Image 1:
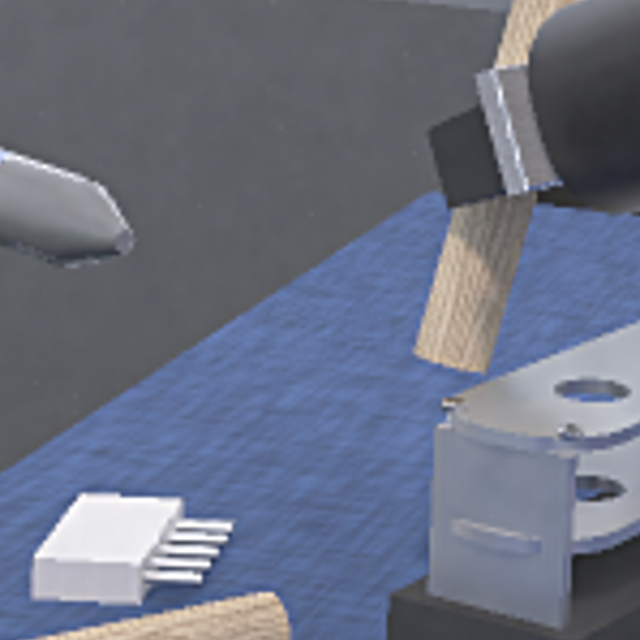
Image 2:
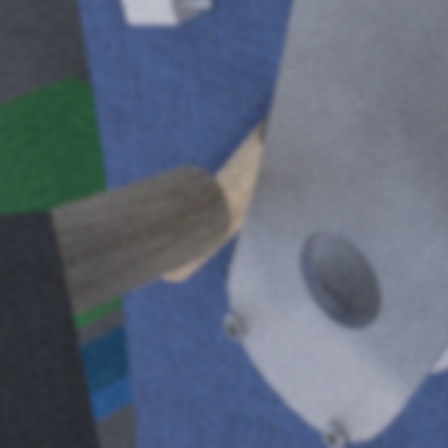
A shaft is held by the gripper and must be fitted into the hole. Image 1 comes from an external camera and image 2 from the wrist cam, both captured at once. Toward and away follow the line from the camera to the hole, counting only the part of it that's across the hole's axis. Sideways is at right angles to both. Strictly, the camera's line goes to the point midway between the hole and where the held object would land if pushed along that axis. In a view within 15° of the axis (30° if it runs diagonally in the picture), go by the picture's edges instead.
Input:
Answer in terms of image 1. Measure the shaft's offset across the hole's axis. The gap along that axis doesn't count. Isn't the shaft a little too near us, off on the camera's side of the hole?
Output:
No
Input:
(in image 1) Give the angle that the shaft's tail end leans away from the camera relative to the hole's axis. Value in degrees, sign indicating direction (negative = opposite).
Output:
+11
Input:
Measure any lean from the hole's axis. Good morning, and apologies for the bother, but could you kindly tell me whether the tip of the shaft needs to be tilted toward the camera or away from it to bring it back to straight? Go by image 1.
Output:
Away
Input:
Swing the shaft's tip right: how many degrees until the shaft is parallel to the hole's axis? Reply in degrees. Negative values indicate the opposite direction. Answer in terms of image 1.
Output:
+13
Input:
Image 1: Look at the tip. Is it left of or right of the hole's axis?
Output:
Left
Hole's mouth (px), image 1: (592, 390)
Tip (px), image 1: (450, 362)
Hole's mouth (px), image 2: (339, 281)
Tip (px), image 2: (194, 210)
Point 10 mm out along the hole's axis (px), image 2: (291, 316)
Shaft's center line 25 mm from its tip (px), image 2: (85, 253)
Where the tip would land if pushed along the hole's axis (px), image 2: (205, 205)
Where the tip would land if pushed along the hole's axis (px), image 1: (450, 374)
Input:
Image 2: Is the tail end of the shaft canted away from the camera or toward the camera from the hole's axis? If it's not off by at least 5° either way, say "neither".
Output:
Toward
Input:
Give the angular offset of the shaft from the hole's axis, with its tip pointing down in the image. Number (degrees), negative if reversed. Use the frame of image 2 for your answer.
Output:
+3
